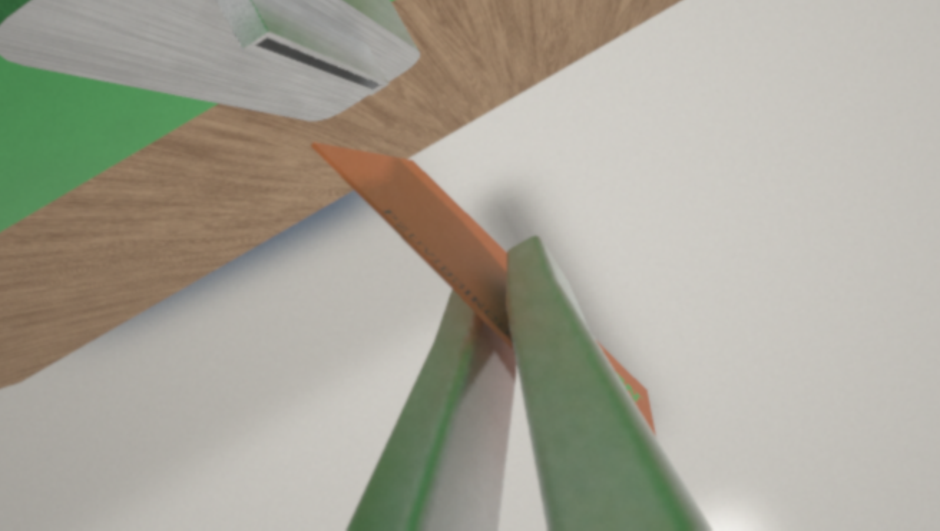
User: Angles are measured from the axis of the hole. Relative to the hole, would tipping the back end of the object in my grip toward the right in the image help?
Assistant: No

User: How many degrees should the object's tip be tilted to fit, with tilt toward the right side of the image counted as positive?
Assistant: 15°

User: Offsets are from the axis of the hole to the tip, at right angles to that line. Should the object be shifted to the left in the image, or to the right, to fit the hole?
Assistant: It should be shifted to the right.

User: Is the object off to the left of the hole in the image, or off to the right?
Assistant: It's off to the left.

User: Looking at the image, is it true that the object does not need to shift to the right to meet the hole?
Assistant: No

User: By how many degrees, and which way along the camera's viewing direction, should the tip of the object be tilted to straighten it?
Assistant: 6° toward the camera

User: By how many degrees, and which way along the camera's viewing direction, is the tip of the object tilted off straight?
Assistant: 6° away from the camera

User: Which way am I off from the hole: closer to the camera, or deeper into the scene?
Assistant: Closer to the camera.
